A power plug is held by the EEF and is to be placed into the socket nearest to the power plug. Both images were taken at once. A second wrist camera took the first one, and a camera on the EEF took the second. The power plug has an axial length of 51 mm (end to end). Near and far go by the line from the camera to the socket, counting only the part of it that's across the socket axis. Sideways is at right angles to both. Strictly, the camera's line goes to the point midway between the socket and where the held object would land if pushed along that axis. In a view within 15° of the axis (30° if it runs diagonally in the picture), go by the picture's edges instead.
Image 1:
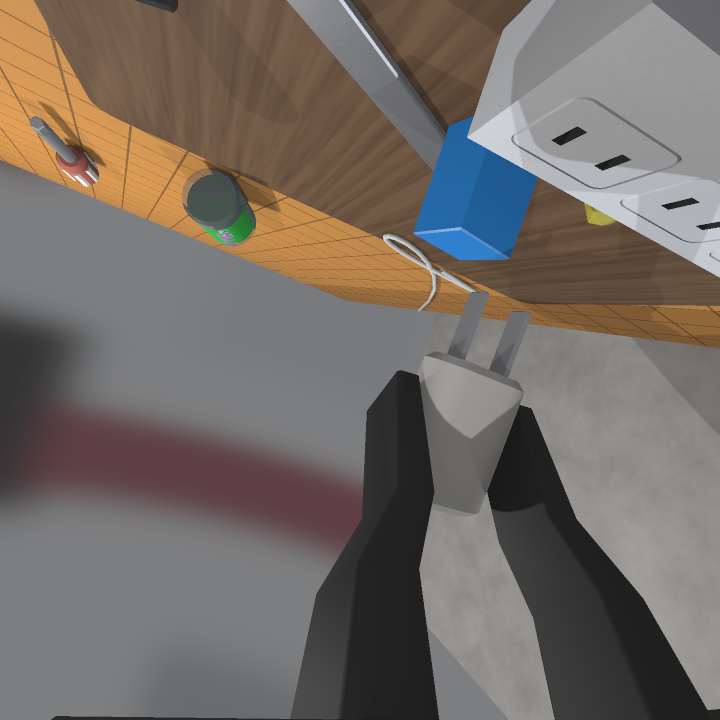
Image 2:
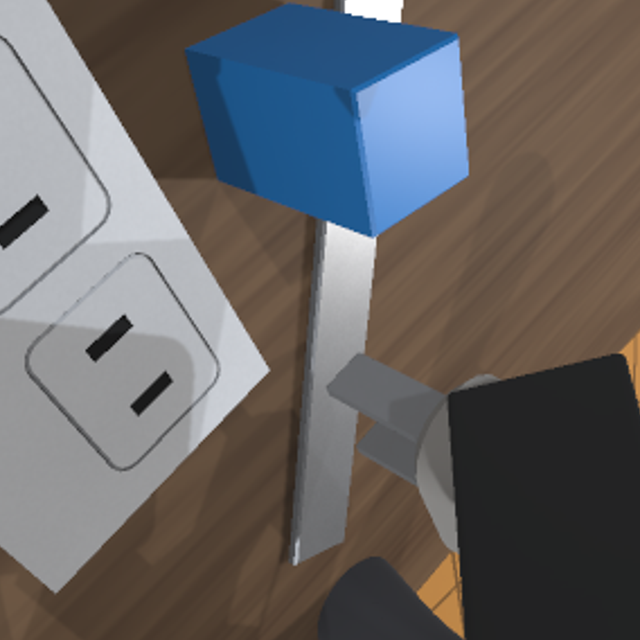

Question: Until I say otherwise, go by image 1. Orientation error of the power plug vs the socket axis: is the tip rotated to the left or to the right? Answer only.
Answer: right
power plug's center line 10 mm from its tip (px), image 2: [416, 435]
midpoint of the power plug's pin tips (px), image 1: [501, 302]
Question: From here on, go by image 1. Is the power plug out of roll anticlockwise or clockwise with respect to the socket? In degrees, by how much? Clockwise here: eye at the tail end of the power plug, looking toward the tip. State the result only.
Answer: 0°
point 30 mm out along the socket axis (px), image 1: [545, 282]
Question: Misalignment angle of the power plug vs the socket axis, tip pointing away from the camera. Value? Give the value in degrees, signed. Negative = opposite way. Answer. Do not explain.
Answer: 1
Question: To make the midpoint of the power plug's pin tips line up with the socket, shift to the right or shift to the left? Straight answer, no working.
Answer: right
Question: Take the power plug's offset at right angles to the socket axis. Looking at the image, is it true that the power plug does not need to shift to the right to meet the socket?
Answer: No
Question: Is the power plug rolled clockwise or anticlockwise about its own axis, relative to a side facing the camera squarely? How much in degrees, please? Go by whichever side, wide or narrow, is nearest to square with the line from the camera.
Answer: 32° clockwise
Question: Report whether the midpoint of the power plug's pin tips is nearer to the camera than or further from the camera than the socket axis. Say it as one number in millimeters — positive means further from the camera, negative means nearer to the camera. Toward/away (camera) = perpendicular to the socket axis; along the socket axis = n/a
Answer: 9.1
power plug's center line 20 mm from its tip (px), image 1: [472, 379]
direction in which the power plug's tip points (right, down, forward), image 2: [-0.72, -0.37, 0.58]
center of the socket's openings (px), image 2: [131, 366]
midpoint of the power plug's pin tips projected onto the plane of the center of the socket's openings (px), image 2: [192, 316]
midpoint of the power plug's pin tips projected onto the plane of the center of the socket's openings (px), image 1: [547, 165]
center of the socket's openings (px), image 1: [590, 149]
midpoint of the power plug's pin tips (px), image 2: [356, 402]
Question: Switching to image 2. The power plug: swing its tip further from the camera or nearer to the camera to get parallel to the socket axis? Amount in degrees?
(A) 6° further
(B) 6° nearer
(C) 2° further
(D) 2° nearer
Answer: C
